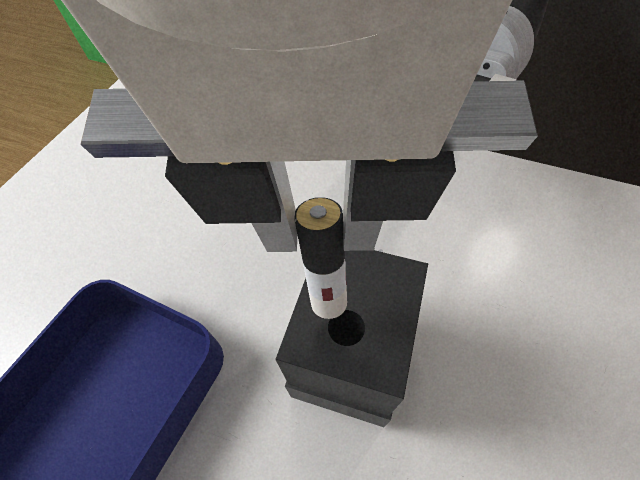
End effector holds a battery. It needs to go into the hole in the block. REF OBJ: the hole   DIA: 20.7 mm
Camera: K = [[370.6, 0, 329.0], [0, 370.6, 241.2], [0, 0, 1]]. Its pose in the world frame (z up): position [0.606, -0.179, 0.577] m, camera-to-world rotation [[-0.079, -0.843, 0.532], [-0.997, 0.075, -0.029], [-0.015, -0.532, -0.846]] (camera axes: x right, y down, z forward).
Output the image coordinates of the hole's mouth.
(346, 327)
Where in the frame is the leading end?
(329, 302)
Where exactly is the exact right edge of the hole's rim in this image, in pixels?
(365, 327)
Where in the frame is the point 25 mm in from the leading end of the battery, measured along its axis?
(325, 274)
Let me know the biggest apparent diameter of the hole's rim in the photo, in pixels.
37
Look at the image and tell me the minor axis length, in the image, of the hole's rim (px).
36
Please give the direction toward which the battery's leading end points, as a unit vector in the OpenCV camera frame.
[0.06, 0.64, 0.77]
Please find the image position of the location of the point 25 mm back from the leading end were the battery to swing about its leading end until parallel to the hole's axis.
(328, 281)
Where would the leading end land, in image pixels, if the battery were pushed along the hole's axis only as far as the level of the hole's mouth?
(329, 319)
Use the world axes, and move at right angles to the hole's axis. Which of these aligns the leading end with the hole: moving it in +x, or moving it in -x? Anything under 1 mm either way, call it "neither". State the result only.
-x
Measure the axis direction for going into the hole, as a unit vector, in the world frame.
[0.00, 0.00, -1.00]
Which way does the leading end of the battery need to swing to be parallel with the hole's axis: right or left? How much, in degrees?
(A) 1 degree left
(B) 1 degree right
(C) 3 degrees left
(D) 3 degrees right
C
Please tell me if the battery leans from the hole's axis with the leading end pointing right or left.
right
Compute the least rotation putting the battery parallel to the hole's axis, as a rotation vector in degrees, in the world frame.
[2, -8, 0]
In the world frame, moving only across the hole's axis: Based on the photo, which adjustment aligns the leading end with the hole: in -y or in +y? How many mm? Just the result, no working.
8.8 mm -y
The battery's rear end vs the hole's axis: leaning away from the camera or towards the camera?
away
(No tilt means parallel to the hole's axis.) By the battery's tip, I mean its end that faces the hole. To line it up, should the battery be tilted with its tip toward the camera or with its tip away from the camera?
Tilt it 8° with its tip away from the camera.
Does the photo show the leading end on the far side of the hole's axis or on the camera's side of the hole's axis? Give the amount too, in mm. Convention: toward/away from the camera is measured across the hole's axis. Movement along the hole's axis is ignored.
4.4 mm to the far side
